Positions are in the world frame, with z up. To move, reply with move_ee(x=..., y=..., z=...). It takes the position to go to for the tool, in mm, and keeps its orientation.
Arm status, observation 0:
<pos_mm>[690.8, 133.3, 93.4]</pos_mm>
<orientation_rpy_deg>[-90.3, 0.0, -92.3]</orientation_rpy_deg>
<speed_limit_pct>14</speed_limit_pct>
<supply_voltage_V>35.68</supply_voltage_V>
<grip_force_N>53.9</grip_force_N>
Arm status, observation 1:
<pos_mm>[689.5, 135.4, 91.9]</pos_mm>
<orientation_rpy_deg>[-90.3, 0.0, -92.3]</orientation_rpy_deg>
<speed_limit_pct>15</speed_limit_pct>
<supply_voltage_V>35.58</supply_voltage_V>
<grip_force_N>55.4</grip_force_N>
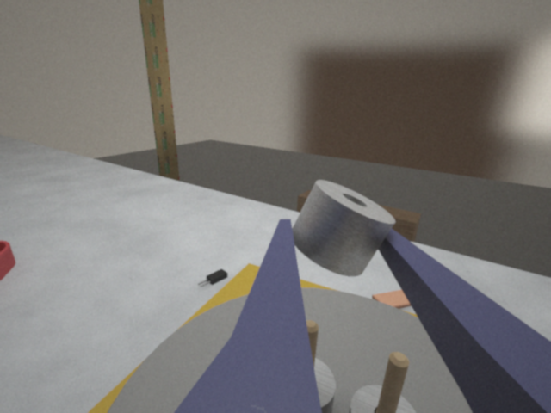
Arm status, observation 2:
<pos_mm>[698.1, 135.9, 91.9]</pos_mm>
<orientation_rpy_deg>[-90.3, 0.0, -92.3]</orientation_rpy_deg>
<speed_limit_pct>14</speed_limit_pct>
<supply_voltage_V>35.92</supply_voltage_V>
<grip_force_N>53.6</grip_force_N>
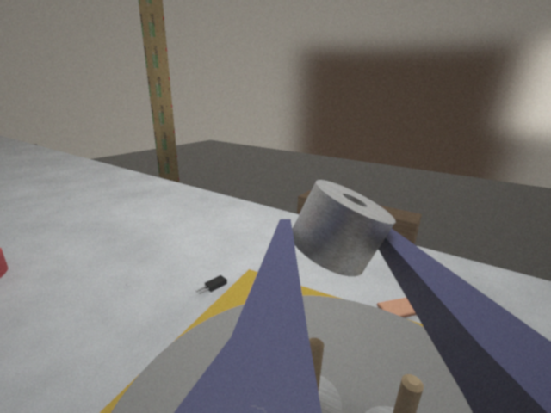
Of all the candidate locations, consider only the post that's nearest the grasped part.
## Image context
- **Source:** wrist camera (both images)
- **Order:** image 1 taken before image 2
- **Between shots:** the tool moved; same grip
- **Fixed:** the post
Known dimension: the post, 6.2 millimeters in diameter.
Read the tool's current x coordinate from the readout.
698.1 mm

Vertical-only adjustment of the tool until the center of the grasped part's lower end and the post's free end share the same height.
move_ee(x=698.1, y=135.9, z=55.8)
